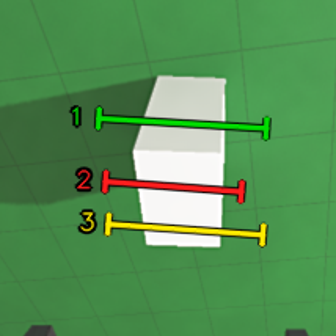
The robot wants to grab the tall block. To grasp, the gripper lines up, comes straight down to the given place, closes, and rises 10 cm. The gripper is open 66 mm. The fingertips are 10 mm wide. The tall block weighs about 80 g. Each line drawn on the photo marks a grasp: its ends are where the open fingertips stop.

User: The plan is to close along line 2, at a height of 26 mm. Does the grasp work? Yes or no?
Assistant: Yes
